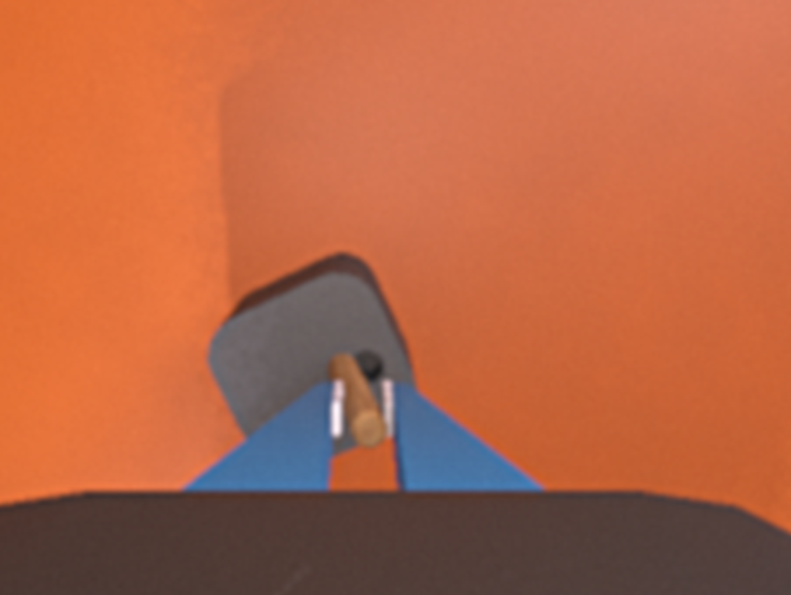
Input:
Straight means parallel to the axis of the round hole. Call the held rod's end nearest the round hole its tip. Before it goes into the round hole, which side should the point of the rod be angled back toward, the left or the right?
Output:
It should be angled back toward the right.
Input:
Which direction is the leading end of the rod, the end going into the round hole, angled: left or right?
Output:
left
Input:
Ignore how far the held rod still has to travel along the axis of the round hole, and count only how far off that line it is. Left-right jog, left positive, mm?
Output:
-6.2 mm
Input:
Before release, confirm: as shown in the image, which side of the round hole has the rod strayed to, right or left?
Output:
Left
